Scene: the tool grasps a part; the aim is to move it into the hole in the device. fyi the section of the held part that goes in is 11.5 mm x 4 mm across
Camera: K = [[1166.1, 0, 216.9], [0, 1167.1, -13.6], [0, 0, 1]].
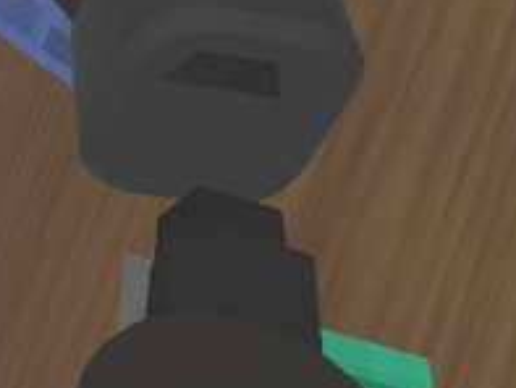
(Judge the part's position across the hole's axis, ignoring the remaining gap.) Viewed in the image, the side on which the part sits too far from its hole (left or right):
Left

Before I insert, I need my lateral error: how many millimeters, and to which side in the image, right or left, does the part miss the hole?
2 mm, left

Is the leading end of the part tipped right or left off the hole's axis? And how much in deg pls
7 degrees right

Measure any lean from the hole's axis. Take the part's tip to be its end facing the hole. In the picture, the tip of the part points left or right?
right

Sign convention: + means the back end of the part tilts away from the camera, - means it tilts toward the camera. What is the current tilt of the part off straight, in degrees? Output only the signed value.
-17

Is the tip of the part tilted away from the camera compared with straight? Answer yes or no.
yes

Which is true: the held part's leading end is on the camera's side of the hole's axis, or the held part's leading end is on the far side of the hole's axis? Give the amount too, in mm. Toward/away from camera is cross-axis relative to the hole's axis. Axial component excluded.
4 mm to the far side
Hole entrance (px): [229, 72]
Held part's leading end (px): [232, 214]
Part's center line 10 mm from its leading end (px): [231, 299]
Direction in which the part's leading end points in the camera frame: [0.02, -0.46, 0.89]
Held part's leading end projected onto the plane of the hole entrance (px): [211, 106]
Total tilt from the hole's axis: 18 degrees
